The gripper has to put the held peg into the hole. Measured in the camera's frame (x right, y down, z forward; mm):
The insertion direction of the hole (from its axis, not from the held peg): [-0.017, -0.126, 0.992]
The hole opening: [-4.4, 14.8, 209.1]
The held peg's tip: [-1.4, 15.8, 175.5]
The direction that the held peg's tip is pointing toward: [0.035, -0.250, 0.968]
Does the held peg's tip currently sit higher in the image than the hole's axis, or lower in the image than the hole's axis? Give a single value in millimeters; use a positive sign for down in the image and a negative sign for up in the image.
-3.2
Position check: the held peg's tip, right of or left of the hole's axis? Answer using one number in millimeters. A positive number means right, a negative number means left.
2.4
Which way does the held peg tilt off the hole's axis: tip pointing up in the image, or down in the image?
up
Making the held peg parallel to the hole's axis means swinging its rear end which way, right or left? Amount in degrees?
right, 3.0°
